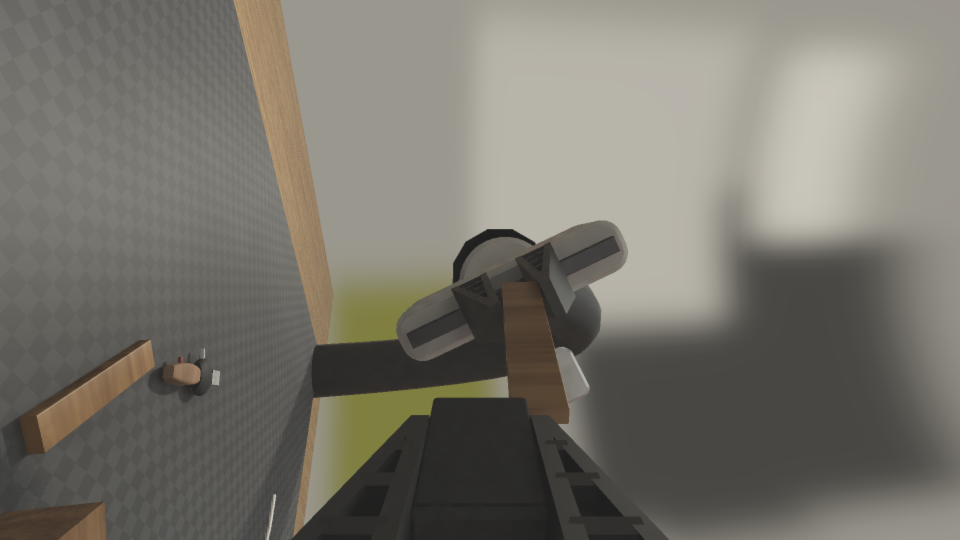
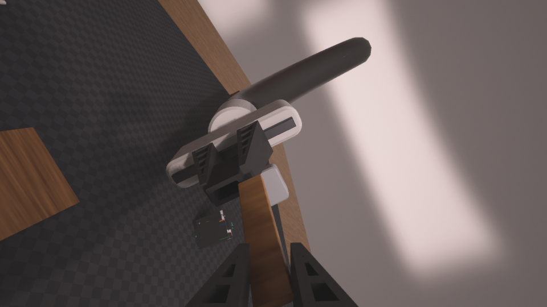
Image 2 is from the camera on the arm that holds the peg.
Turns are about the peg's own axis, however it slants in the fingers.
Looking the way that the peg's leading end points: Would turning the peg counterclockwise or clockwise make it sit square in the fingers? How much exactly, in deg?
21.7° clockwise
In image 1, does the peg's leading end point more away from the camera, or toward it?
toward
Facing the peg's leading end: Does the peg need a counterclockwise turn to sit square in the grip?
yes
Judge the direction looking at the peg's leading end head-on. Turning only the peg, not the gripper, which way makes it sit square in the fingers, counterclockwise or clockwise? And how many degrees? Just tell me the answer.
21.7° counterclockwise
